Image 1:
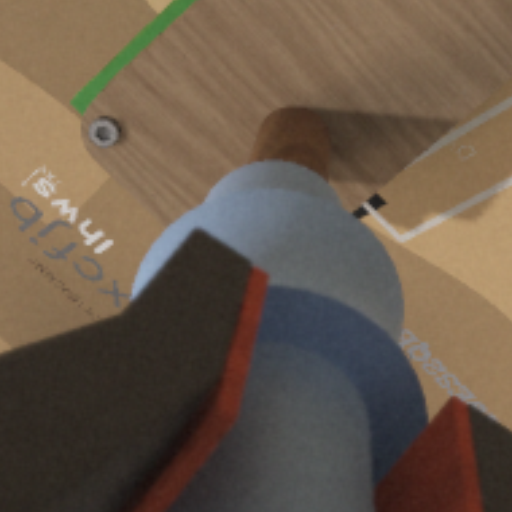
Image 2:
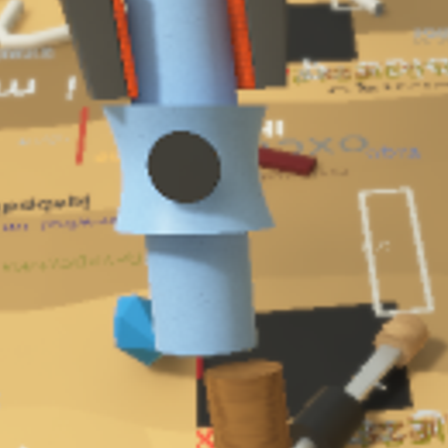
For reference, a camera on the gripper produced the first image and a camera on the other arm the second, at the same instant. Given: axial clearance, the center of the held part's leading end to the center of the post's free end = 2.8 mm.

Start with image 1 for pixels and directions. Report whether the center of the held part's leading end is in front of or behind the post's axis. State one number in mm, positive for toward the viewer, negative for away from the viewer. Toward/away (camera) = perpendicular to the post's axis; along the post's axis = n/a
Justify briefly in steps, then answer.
Image 1: leading end at (273,229), post at (265,295)
Image 2: leading end at (207,347), post at (243,369)
Let g be the gap along the axis, d the offset away from image 1's camera, and s the offset to the right in image 1
s ≈ -0.6 mm
In image 1 it looks -7.7 mm out along the axis: 0.46 g + 0.89 d = -7.7
In image 2 it looks 4.6 mm out along the axis: 0.98 g - 0.19 d + 0.12 s = 4.6
Solving: g = 2.8 mm, d = -10.1 mm
Answer: 10.1
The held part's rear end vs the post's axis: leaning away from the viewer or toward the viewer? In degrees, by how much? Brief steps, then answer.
If it were straight, the held part would be seen about 24° from end-on
It's seen about 24° from end-on
Its rear end leans 24 - 24 = 0°
Answer: 0°
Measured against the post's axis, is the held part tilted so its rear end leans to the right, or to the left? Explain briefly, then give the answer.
Leading end at (273,229)
50 mm back along its center line: (258,508)
If it were straight, that would be at (220,502)
The difference has a component of 38.7 px to the right
At about 13.67 px/mm, that's 38.7 / 13.67 = 2.8 mm
Its rear end leans asin(2.8 / 50) = 3° that way, so its leading end points to the left
Answer: Right
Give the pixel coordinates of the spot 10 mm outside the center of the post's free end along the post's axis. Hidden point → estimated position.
(258,335)
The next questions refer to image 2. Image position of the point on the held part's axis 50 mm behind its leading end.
(180,51)
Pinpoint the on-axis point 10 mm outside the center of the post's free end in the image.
(235,313)
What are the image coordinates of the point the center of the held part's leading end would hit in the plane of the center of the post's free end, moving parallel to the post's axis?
(209,362)
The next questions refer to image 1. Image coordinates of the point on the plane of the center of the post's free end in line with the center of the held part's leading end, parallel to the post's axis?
(274,220)
